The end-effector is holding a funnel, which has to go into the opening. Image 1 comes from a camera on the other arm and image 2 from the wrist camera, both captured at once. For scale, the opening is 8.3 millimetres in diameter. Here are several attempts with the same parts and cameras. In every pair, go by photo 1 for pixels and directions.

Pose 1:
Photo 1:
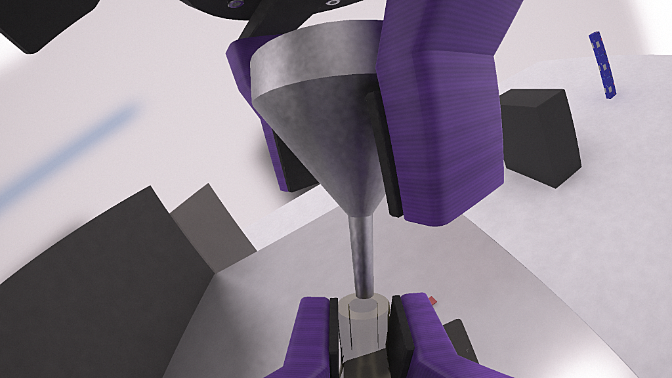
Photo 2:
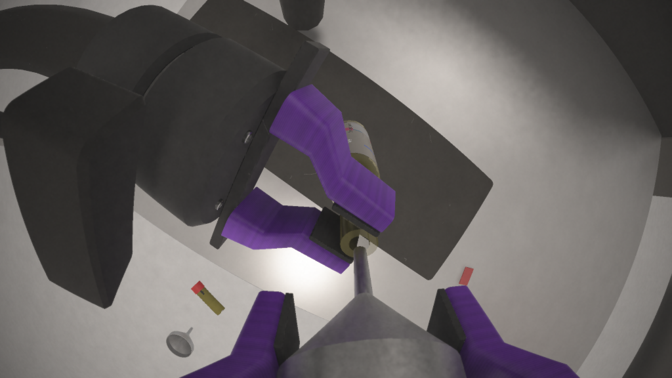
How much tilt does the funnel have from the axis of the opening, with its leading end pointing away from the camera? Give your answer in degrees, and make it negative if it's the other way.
0
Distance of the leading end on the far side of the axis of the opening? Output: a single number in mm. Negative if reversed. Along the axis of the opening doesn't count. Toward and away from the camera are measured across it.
+0.5
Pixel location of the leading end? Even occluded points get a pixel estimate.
(364, 294)
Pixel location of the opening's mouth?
(362, 304)
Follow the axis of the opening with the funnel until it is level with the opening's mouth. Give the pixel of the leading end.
(365, 303)

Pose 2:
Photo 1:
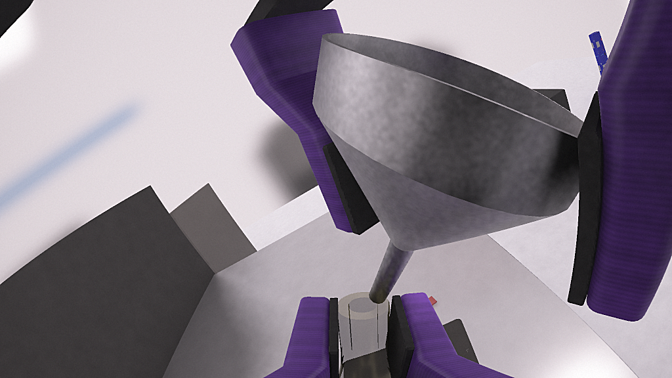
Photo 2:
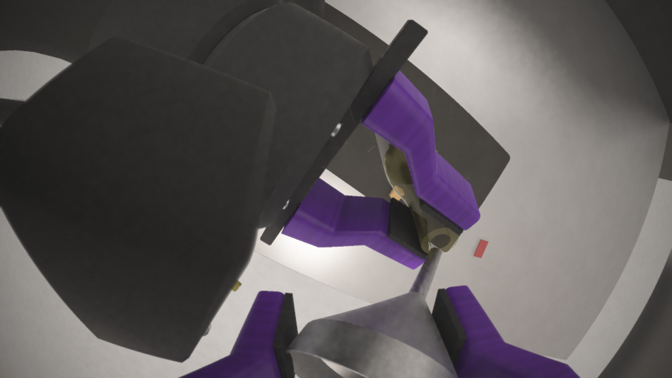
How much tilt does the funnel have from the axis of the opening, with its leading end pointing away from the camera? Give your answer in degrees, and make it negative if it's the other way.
+27
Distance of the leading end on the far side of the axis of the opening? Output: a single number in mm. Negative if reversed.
+1.7
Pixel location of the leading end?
(377, 296)
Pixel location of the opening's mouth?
(362, 304)
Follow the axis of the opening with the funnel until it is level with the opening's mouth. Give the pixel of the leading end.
(377, 301)

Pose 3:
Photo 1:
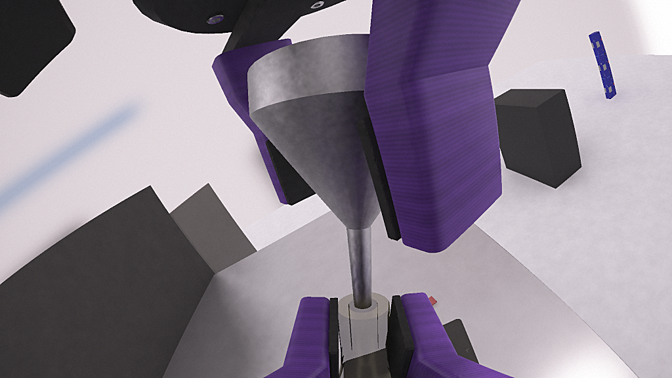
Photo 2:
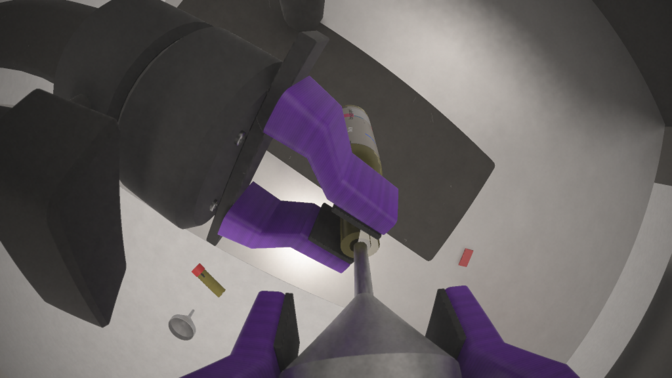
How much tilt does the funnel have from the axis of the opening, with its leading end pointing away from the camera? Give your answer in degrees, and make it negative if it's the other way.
0
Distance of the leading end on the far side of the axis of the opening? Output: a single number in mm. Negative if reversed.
0.0
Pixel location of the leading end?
(362, 304)
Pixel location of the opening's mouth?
(362, 304)
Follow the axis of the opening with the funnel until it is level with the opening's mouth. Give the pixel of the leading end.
(362, 304)

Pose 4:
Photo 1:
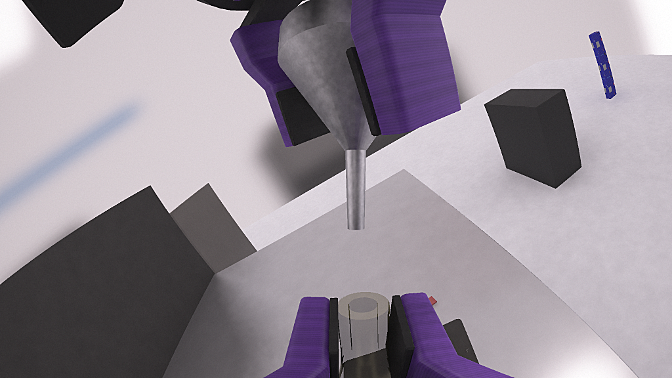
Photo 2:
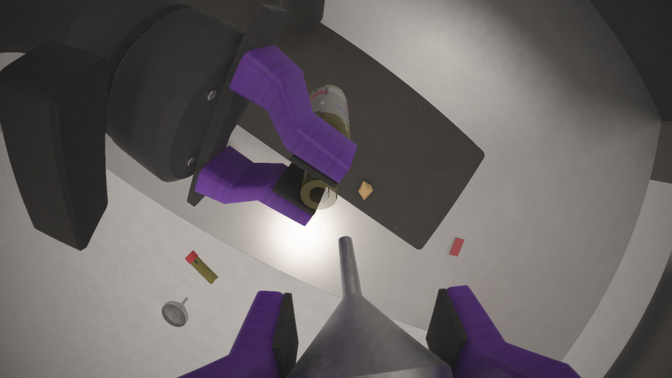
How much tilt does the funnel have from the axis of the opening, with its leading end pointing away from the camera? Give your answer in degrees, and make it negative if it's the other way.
-9
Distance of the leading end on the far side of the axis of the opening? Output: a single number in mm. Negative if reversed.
+12.0
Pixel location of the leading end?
(356, 228)
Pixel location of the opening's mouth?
(362, 304)
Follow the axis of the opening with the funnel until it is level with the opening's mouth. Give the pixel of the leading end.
(359, 285)
